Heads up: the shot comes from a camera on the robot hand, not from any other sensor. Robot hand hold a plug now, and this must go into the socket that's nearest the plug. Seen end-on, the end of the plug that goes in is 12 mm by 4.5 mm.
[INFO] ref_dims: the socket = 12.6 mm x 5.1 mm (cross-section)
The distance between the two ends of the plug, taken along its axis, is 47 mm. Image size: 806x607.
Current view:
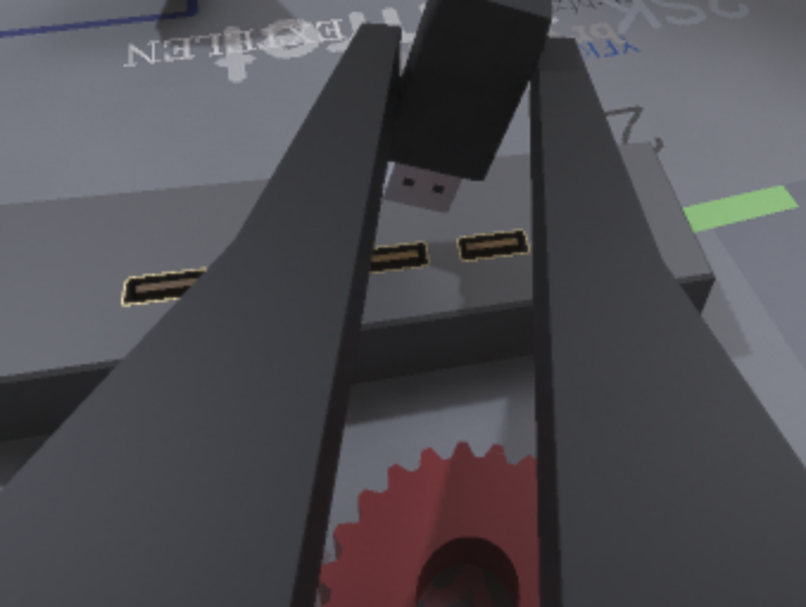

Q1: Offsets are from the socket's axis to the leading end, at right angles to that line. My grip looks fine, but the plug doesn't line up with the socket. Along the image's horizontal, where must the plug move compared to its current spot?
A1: To the left of it.
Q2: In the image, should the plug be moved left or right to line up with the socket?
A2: Left
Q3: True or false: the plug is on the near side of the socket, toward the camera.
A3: False
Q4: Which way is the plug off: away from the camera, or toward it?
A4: away
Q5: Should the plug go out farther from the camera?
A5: No
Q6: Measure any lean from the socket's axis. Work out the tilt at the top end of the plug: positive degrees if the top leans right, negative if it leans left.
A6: +14°
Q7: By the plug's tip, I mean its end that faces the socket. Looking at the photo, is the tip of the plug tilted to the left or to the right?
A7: To the left.
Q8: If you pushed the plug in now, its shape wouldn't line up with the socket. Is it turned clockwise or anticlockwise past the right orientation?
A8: It's turned clockwise past it.
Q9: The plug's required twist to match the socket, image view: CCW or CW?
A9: CCW
